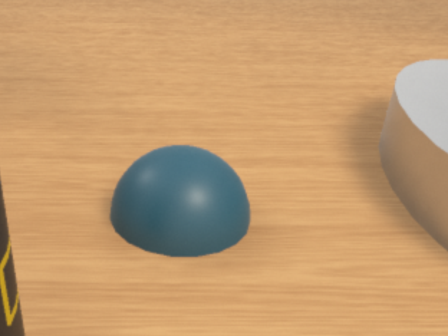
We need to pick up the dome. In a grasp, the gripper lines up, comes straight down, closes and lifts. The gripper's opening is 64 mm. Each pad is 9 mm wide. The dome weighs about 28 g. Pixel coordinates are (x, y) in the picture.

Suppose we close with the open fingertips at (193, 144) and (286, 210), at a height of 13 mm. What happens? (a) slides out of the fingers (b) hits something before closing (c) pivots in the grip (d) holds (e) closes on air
a
